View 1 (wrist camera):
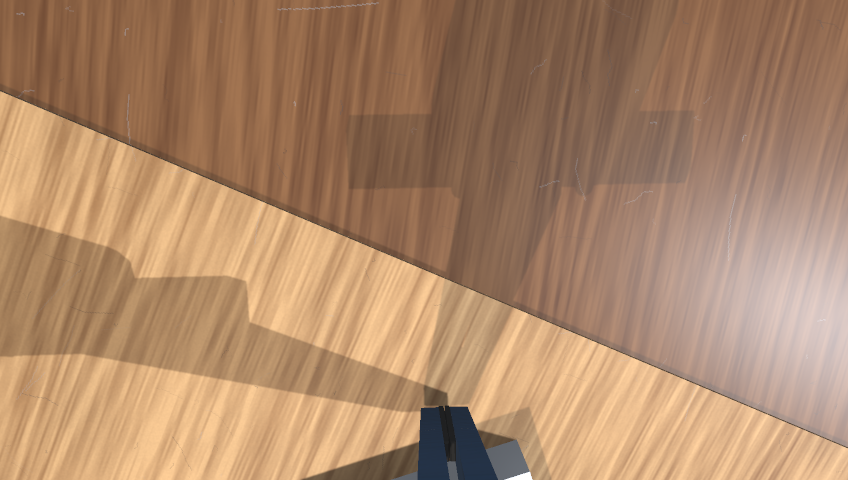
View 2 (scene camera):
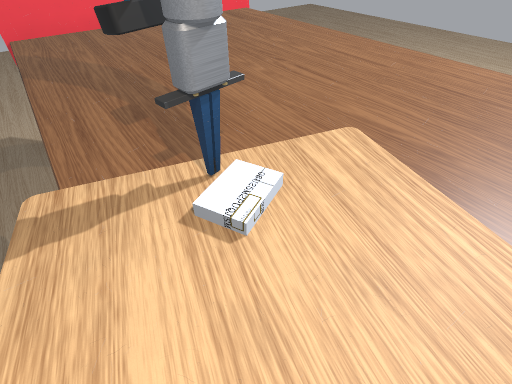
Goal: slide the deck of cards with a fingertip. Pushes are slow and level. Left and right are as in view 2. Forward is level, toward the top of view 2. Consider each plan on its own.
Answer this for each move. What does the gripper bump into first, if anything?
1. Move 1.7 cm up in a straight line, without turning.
Nothing
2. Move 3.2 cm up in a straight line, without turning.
Nothing
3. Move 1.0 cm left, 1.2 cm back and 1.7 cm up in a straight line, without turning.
Nothing
